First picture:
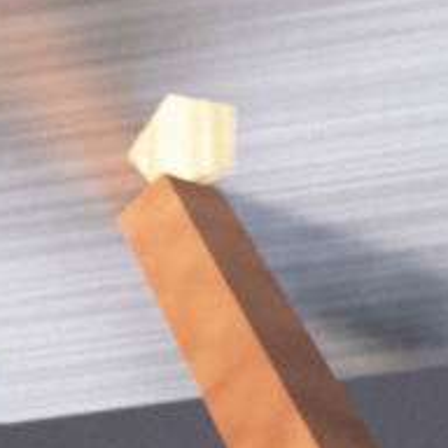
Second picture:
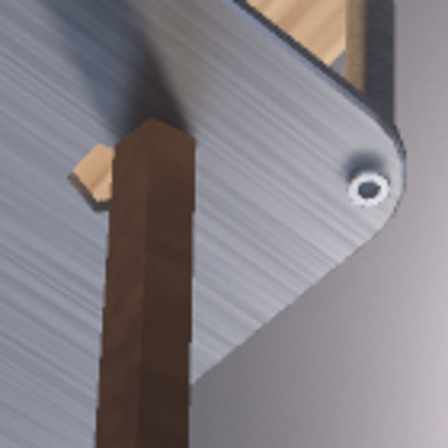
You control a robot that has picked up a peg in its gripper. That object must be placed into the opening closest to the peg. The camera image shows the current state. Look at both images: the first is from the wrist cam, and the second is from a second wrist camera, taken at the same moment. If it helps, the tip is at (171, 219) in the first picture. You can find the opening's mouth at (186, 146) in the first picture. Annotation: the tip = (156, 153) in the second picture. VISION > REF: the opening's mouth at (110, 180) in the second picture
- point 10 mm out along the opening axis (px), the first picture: (224, 196)
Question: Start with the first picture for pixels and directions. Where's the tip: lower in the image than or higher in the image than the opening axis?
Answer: lower
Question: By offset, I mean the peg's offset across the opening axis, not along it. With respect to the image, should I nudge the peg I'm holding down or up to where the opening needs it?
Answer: up
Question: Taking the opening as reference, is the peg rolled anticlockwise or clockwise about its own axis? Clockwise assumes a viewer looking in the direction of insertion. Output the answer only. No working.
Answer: clockwise
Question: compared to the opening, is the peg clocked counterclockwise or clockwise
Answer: clockwise
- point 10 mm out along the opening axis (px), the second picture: (101, 251)
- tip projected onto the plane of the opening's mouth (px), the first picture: (170, 217)
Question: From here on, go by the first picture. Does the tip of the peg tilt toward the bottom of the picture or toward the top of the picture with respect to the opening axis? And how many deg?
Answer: up, 2 degrees
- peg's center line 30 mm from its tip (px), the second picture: (145, 386)
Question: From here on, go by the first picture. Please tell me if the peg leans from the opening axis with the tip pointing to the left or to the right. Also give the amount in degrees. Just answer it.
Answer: right, 2 degrees
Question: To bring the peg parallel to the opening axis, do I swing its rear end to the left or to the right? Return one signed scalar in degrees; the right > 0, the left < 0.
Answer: 2
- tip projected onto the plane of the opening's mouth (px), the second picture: (156, 151)
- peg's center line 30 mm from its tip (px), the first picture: (275, 413)
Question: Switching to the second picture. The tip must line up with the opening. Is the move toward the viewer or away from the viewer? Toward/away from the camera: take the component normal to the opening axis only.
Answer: away
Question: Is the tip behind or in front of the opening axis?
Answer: in front
